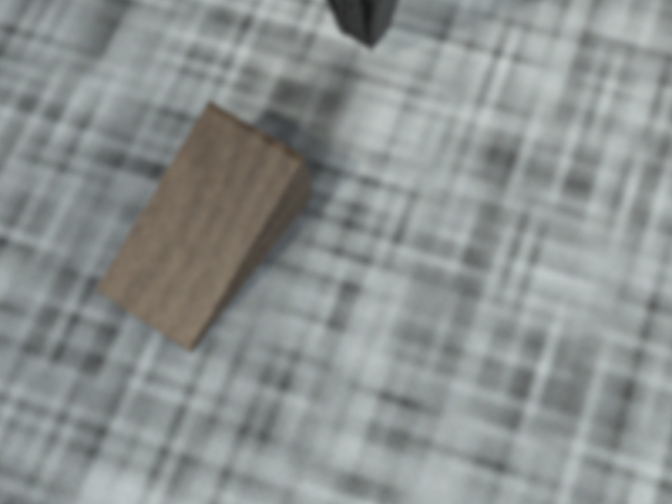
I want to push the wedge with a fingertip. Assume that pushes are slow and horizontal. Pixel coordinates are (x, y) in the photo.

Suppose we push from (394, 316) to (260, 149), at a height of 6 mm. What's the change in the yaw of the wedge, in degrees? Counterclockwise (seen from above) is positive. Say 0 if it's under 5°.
42
